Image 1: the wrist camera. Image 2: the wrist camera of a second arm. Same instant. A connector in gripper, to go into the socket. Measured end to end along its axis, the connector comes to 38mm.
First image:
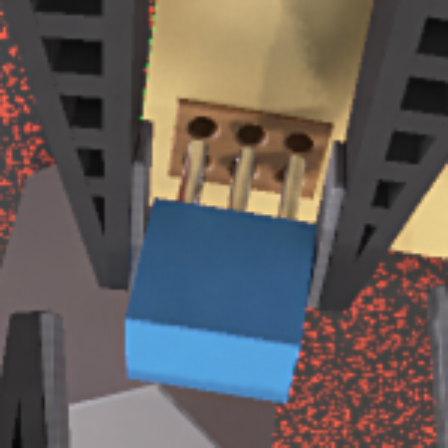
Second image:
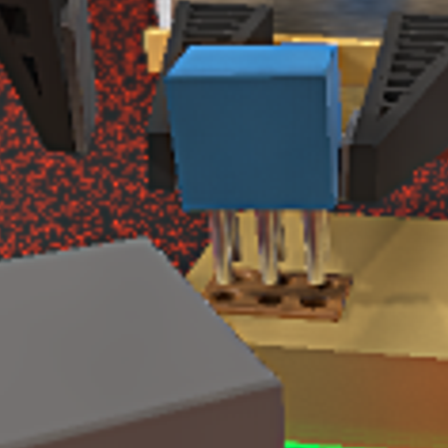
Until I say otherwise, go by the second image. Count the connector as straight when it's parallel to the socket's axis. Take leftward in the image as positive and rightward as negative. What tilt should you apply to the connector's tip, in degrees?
4°
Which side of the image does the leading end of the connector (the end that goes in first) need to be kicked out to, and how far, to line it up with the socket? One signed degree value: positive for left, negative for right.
4°
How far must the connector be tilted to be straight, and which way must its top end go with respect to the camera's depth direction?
4 degrees, top end away from the camera
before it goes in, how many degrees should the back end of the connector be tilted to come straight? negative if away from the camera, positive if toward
-4°
